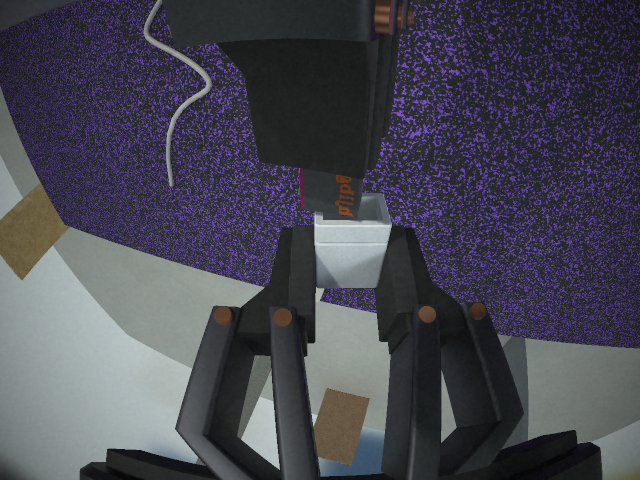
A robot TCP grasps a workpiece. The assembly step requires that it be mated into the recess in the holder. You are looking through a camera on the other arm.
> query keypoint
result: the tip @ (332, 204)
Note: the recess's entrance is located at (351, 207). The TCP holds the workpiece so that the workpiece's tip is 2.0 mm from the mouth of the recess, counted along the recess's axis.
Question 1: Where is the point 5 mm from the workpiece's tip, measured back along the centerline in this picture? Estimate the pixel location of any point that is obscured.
(332, 188)
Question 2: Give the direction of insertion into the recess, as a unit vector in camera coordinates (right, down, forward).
[0.00, 0.71, 0.71]
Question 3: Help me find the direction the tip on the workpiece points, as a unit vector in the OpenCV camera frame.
[0.00, 0.78, 0.63]
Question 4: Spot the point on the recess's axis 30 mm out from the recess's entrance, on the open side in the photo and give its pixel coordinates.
(359, 103)
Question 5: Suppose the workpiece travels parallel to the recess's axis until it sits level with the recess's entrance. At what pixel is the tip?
(332, 210)
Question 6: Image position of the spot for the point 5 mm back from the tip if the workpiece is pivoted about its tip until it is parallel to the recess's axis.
(332, 189)
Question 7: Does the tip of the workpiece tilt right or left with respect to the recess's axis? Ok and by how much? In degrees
Right, 1°
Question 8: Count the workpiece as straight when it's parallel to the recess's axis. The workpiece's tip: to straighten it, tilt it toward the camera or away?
Away, by 6°.
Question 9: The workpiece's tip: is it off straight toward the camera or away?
Toward, by 6°.
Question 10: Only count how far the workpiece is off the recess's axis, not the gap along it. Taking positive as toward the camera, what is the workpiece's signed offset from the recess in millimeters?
+1.7 mm
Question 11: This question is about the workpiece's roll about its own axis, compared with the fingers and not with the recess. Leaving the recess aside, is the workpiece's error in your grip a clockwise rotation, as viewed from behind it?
No
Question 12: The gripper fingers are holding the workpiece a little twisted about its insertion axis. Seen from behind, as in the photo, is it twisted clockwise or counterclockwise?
Counterclockwise
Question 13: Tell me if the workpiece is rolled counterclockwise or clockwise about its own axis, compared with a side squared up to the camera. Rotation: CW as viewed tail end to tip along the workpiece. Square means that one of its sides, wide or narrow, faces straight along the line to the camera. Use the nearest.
Clockwise
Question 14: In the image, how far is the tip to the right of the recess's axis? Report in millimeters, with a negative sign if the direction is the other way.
-5.4
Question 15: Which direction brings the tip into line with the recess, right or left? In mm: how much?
Right, 5.4 mm
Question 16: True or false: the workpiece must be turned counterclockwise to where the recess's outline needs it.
True
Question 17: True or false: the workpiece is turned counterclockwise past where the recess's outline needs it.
False
